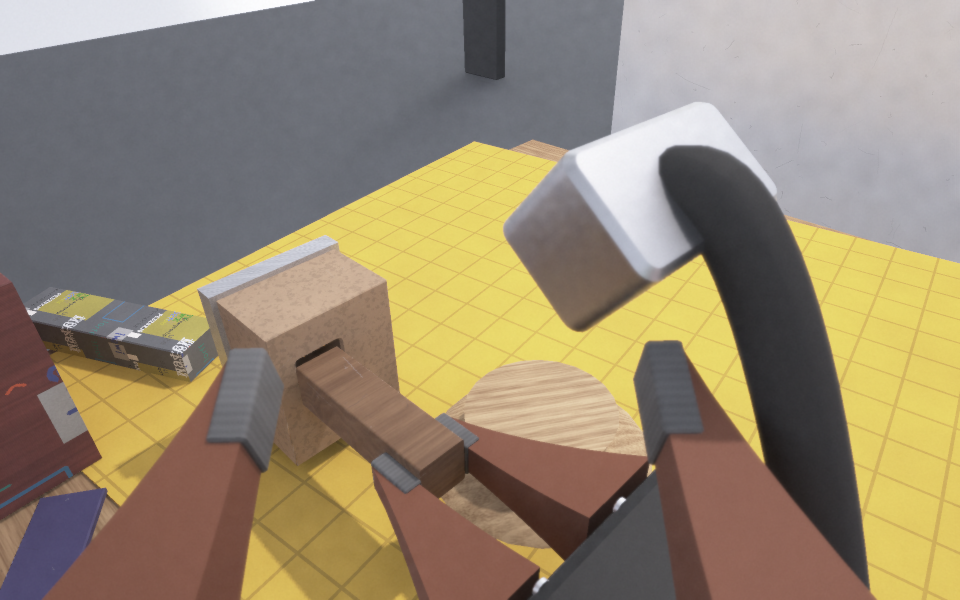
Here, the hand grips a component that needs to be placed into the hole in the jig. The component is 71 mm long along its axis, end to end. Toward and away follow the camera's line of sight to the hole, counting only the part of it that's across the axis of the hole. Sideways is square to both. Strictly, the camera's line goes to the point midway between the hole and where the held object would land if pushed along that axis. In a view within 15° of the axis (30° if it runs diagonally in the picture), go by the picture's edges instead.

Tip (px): (320,375)
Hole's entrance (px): (322,370)
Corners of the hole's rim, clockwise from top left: (296,362), (340,338), (347,377), (305,402)
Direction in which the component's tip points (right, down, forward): [-0.71, -0.39, 0.59]
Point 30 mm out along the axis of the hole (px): (369,407)
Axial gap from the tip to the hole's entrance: 1 mm
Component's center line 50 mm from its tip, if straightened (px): (402,441)
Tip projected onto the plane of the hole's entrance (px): (318,374)

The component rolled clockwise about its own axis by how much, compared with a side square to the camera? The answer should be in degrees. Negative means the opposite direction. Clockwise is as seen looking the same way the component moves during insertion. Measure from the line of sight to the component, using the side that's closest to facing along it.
29

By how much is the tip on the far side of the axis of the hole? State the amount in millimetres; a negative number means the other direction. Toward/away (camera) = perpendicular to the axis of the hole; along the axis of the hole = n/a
0
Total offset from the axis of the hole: 2 mm
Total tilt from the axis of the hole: 0°
